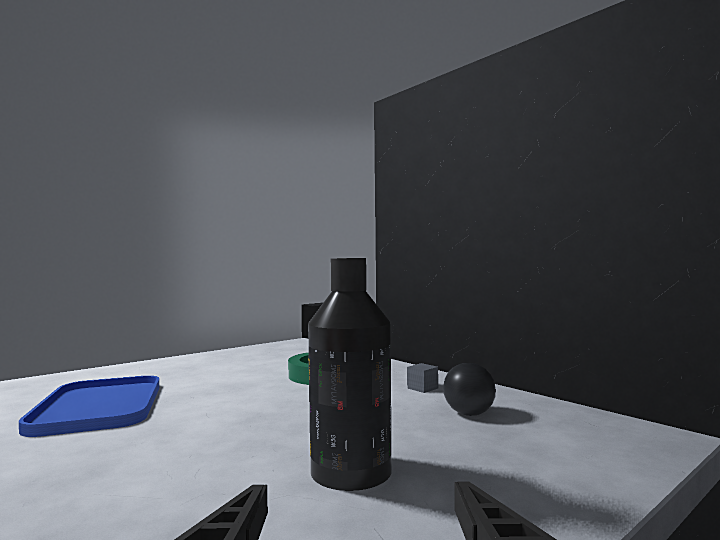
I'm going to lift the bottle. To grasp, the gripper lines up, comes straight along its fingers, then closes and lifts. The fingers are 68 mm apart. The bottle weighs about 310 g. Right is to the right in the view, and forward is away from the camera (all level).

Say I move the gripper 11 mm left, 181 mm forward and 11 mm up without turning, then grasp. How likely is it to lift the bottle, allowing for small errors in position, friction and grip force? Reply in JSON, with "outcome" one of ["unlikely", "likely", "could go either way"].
{"outcome": "could go either way"}

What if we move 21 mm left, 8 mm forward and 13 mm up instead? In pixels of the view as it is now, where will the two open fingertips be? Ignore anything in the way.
(216, 453) and (394, 450)

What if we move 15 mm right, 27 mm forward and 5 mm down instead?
(316, 476) and (477, 473)

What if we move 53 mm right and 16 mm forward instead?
(408, 475) and (578, 473)

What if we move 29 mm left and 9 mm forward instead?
(195, 487) and (373, 485)

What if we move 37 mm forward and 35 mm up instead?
(282, 376) and (436, 374)

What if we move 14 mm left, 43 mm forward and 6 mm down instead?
(255, 462) and (403, 460)

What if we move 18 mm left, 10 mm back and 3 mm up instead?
(209, 504) and (407, 501)
